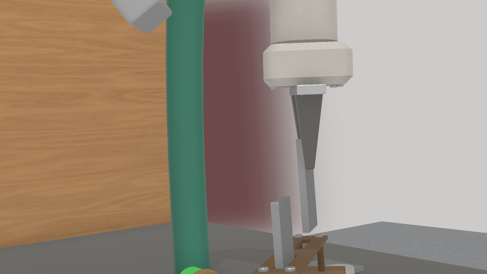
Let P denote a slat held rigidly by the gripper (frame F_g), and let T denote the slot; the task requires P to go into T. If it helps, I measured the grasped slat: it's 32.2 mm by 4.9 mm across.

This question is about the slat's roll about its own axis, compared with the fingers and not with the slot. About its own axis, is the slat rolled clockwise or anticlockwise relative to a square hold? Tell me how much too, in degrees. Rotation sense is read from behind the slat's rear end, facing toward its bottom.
Clockwise, 14.3°
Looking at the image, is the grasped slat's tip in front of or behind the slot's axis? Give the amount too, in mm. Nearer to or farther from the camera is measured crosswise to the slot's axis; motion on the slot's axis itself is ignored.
Hard to tell from this view: somewhere between 15.0 mm in front and 1.0 mm behind. A closer look or another angle would help.
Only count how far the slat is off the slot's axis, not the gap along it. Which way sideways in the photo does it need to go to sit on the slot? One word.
left
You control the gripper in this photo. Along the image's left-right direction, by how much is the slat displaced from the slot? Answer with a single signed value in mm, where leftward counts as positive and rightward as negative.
-6.3 mm
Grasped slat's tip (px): x=310, y=228
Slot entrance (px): x=302, y=243
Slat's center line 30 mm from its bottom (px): x=307, y=185
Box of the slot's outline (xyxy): [292, 239, 311, 248]
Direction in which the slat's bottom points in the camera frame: [0.07, 1.00, 0.00]
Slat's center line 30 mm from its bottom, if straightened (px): x=307, y=185
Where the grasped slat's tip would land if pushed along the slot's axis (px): x=311, y=243
